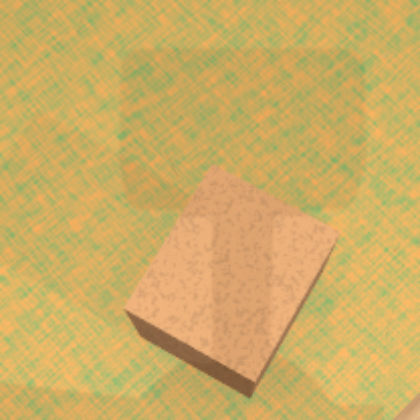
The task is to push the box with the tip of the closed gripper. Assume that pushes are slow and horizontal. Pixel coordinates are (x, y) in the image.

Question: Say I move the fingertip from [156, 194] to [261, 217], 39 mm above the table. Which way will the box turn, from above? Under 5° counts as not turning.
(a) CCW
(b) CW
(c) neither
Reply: b
